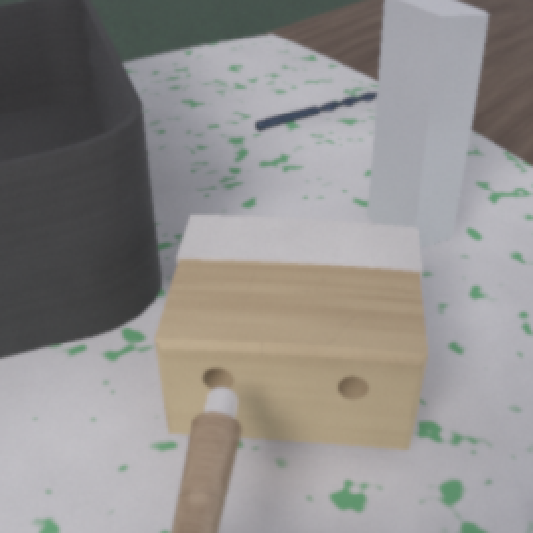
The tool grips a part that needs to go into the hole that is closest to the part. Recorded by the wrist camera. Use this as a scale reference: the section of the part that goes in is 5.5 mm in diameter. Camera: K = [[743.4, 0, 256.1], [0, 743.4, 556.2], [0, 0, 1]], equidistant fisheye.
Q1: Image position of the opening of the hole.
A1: [218, 379]
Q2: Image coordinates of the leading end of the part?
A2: [223, 398]
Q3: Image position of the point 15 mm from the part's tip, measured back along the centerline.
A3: [209, 460]
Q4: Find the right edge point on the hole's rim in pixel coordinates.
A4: [233, 382]
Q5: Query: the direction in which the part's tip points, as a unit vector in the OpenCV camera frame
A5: [0.13, -0.84, 0.53]
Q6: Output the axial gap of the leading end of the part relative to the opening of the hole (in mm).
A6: 10.1
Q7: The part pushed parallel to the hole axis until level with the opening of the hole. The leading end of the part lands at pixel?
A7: [230, 361]
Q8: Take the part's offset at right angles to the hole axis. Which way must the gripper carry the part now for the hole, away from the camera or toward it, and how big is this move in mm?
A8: Away from the camera, 5.2 mm.
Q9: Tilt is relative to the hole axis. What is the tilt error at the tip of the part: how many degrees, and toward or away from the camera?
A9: 2° toward the camera
